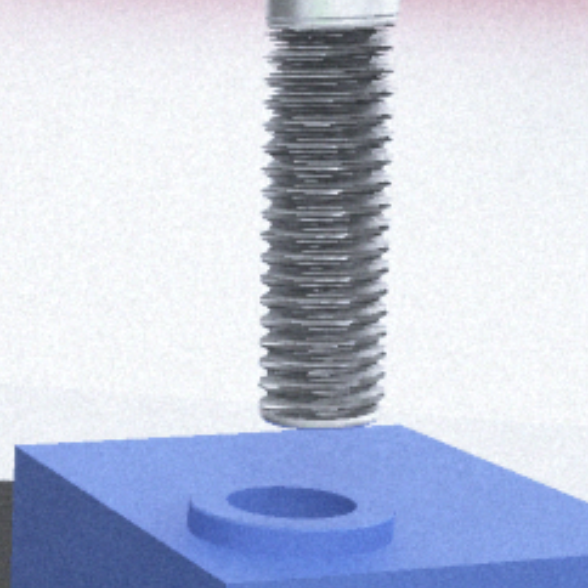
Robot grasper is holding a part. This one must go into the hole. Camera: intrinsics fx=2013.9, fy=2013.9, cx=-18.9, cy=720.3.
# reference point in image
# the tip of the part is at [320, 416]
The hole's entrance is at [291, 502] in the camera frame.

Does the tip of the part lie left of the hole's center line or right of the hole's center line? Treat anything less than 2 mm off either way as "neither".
right
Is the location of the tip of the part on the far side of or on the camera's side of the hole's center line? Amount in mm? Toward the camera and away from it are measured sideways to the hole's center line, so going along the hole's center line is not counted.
camera's side, 9.7 mm
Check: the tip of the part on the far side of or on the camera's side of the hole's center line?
camera's side
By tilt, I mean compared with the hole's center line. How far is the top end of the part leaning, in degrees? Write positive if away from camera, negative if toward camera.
-2°
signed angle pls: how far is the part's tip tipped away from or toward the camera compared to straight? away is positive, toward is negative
+2°
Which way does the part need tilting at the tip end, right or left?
Left
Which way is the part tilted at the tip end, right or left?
Right
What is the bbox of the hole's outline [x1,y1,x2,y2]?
[226, 486, 356, 518]
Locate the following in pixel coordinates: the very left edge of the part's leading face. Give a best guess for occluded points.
[261, 416]
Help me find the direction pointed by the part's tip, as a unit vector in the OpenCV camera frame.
[0.04, 0.93, 0.37]
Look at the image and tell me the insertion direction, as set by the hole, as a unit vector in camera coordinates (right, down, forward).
[-0.02, 0.94, 0.35]
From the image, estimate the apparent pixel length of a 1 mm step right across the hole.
6.2
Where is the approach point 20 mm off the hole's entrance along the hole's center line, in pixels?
[300, 380]
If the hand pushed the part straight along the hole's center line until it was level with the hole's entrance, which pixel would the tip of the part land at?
[312, 518]
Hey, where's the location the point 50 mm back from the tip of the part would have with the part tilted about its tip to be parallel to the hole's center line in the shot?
[347, 79]
